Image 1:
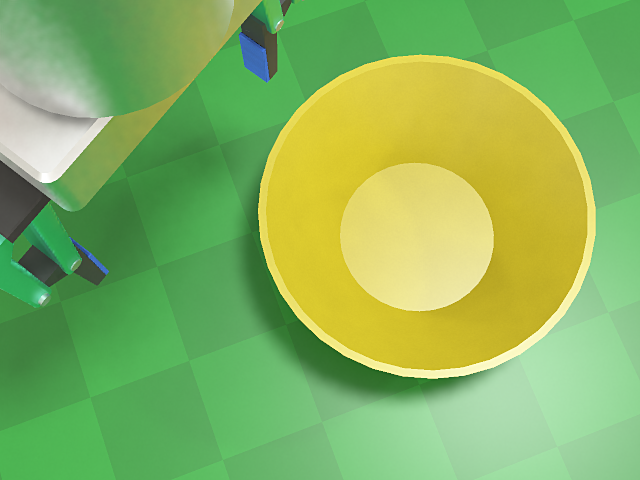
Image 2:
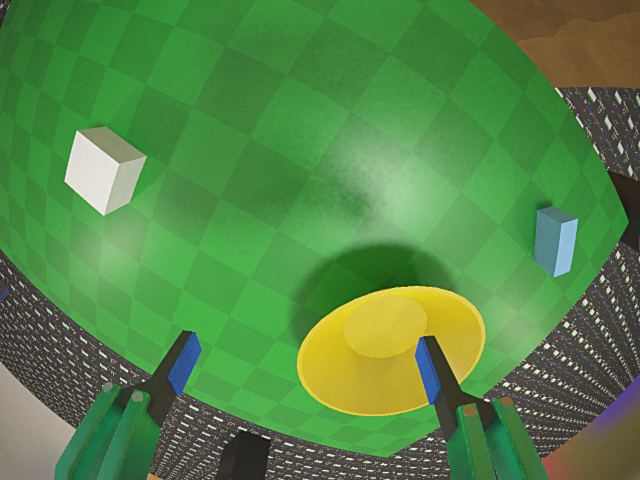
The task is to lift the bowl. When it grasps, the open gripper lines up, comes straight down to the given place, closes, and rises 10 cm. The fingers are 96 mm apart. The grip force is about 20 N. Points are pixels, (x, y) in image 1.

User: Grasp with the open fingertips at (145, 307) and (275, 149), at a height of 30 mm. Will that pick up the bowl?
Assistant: No
